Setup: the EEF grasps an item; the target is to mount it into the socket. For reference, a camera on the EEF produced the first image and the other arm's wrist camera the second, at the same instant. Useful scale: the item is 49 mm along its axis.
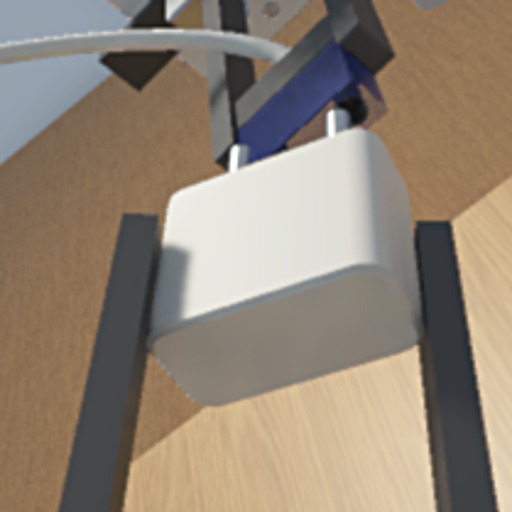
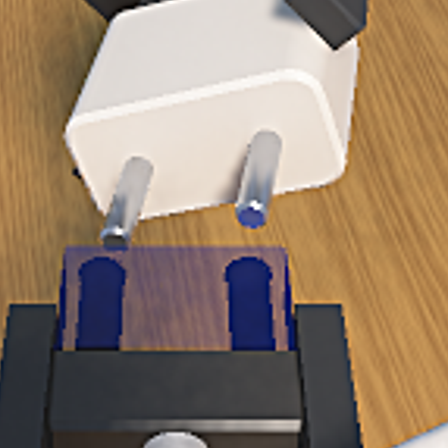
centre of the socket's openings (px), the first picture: (314, 146)
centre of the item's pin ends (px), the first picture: (289, 135)
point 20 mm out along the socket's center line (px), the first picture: (329, 207)
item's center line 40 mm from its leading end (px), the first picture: (285, 298)
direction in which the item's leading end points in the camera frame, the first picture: [0.00, -0.64, 0.77]
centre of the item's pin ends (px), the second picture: (181, 230)
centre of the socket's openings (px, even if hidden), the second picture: (175, 275)
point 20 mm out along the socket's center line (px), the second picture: (175, 183)
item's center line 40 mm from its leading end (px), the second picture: (224, 70)
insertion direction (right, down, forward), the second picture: [0.00, 0.64, -0.76]
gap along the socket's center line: 2 mm
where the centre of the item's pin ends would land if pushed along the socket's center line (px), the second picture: (181, 239)
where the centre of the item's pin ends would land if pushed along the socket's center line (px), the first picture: (288, 130)

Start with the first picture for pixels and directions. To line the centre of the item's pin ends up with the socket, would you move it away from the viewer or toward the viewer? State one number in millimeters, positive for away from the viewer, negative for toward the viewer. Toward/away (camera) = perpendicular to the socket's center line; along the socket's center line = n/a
4

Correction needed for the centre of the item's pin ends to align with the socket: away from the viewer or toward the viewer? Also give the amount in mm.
away, 4 mm

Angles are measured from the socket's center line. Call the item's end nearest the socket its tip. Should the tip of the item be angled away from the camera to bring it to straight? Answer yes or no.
yes

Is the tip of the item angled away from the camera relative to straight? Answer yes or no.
no

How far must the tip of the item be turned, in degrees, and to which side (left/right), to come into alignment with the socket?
8 degrees, left

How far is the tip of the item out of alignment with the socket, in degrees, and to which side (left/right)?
8 degrees, right

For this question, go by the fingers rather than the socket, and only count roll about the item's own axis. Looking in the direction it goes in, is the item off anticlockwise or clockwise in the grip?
anticlockwise

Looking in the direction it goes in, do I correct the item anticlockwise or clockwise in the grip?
clockwise

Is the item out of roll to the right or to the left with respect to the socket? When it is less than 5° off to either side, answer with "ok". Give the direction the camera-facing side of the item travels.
right

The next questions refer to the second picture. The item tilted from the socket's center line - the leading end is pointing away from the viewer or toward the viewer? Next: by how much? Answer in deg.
0°

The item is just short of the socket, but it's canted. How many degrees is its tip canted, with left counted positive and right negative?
+10°

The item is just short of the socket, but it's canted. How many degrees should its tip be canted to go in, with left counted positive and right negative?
-10°
